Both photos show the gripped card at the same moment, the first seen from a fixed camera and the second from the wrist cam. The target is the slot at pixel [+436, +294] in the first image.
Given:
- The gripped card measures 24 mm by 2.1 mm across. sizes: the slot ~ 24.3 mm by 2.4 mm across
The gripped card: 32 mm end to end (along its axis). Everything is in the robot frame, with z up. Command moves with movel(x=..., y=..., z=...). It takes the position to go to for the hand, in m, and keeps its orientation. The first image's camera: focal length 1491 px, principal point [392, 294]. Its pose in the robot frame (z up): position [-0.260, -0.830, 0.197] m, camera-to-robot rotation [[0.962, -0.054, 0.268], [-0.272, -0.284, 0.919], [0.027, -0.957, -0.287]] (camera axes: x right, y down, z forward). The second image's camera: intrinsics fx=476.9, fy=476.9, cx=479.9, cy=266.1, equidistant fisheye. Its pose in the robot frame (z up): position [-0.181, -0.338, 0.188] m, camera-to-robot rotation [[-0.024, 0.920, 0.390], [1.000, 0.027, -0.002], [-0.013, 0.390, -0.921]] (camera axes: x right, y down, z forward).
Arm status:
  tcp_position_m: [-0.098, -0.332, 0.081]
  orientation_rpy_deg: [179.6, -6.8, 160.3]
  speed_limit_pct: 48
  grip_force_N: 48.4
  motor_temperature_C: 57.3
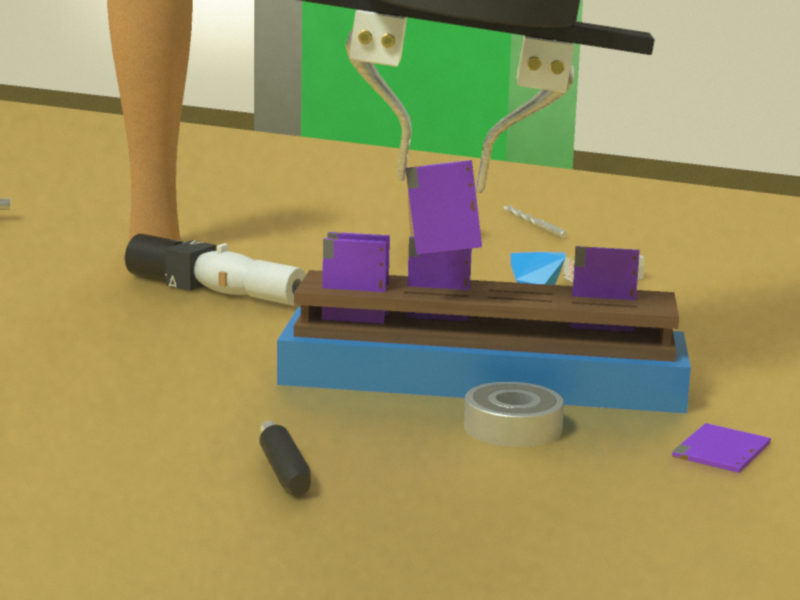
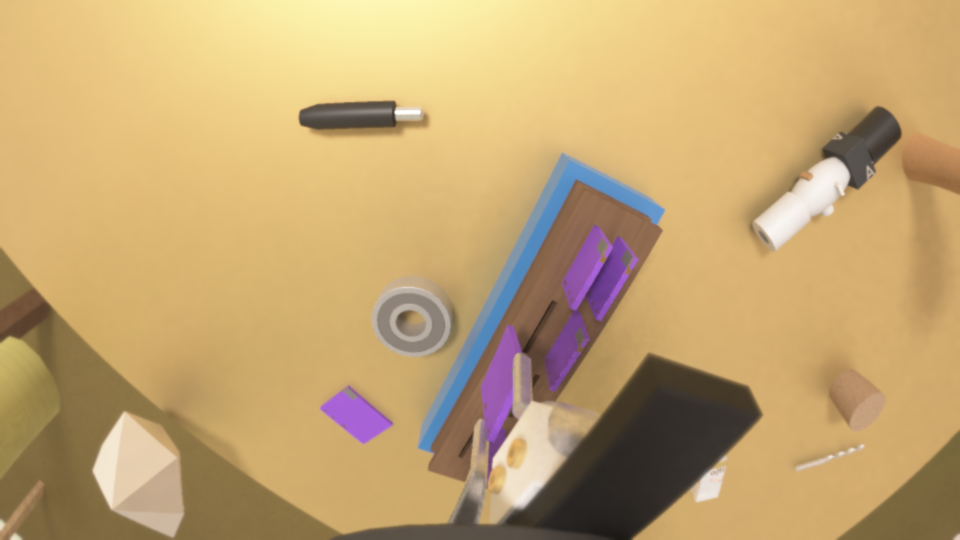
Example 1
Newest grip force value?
48.4 N
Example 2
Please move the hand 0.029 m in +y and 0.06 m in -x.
movel(x=-0.158, y=-0.303, z=0.081)
